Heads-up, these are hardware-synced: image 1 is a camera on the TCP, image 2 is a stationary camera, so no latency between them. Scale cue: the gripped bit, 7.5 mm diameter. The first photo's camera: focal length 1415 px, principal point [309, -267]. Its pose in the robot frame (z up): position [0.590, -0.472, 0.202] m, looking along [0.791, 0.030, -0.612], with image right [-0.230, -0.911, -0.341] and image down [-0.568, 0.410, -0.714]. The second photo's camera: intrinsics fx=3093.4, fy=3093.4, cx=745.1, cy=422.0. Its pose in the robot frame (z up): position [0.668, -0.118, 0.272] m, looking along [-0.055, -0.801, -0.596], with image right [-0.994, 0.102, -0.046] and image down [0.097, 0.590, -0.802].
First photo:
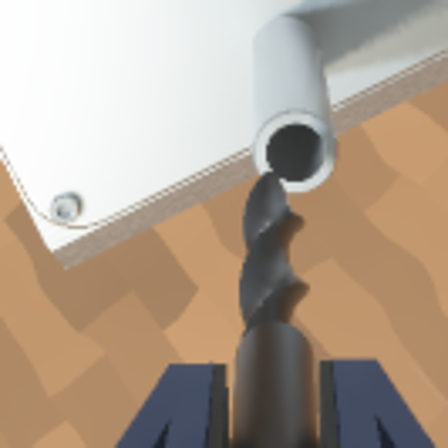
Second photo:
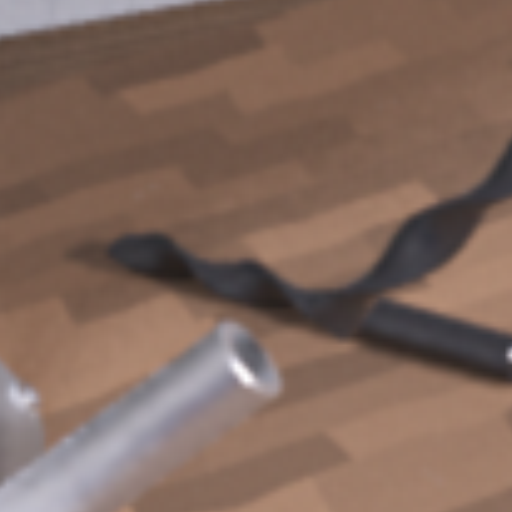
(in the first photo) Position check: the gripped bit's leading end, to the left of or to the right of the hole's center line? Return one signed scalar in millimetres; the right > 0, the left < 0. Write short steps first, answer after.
Leading end at [274, 199], hole at [295, 152]
Gap along the axis ≈ 11.7 mm
Pushed straight in, it lands at [272, 165]
Its miss has a component of 24.0 px to the left
Scale that way ≈ 7.57 px/mm
Offset = 24.0 / 7.57 = 3.2 mm
Answer: -3.2
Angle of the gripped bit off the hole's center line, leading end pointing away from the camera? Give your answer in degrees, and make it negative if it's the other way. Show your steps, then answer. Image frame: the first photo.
If it were straight, the gripped bit would be seen about 22° from end-on
It's seen about 20° from end-on
Its back end leans 22 - 20 = 2° nearer to the camera, so its leading end points further from the camera
Answer: 2
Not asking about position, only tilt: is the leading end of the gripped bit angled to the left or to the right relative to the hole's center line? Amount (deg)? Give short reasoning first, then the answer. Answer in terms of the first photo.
Leading end at [274, 199]
50 mm back along its center line: [274, 399]
If it were straight, that would be at [284, 417]
The difference has a component of 8.9 px to the left
At about 11.3 px/mm, that's 8.9 / 11.3 = 0.8 mm
Its back end leans asin(0.8 / 50) = 1° that way, so its leading end points to the right
Answer: Right, 1 degree
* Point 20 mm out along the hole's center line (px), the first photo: [301, 212]
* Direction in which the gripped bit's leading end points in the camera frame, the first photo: [-0.03, -0.03, 1.00]
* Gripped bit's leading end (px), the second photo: [325, 321]
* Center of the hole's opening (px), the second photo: [252, 357]
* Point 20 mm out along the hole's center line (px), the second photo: [373, 267]
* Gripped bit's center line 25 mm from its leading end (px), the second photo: [476, 202]
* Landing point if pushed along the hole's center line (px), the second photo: [253, 373]
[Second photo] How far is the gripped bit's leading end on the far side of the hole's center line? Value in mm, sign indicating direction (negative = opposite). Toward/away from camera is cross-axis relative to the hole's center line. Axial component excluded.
-3.0
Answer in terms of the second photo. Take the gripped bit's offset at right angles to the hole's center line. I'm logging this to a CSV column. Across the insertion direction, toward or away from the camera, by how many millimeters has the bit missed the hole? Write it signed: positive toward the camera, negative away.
3.0
